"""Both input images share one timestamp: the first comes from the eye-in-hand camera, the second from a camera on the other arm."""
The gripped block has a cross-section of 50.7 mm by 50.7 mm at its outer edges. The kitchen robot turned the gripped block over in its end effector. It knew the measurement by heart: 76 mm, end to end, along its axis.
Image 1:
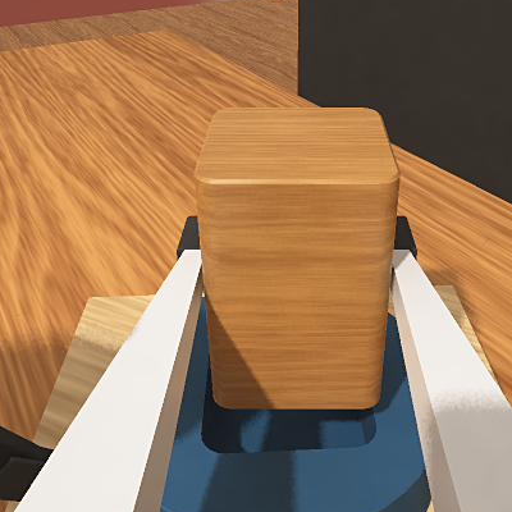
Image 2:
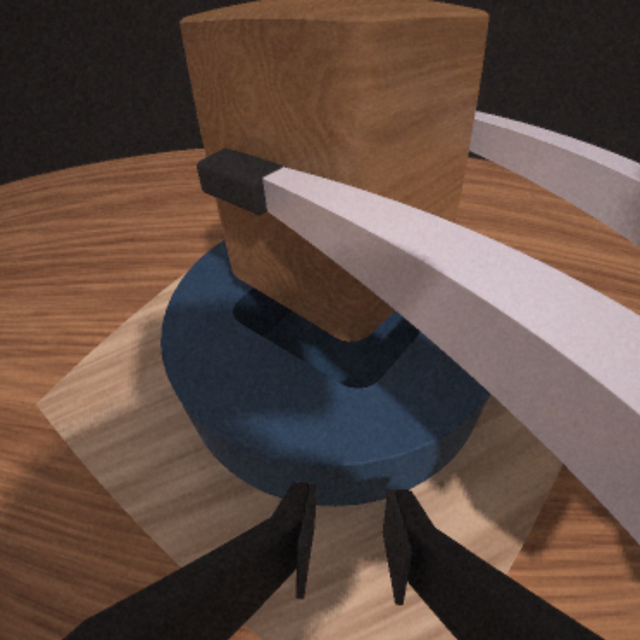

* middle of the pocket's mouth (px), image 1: (286, 383)
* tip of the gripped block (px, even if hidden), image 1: (296, 351)
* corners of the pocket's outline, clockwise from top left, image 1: (211, 332), (355, 326), (380, 446), (199, 454)
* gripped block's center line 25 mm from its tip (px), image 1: (296, 290)
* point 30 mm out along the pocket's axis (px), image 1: (286, 312)
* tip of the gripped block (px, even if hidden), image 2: (341, 261)
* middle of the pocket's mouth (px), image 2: (343, 297)
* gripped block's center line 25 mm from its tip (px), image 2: (340, 190)
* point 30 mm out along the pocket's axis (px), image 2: (342, 218)
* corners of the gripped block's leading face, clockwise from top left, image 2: (228, 271), (332, 203), (451, 258), (353, 347)
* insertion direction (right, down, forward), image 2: [0.03, 0.52, 0.86]
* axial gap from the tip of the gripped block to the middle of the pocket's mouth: 11 mm
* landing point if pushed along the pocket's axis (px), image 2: (341, 287)
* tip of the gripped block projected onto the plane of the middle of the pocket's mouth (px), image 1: (296, 375)

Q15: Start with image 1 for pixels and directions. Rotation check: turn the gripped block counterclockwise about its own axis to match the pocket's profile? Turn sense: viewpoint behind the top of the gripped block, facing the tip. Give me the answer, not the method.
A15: yes

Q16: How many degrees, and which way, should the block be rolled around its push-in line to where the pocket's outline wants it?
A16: 3° counterclockwise.

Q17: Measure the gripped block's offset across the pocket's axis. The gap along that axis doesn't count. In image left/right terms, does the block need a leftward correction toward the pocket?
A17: Yes

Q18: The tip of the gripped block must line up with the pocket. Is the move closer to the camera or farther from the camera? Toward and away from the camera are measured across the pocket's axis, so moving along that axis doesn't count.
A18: closer

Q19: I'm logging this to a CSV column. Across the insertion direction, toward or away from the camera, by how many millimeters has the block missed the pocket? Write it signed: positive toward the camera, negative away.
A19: -3
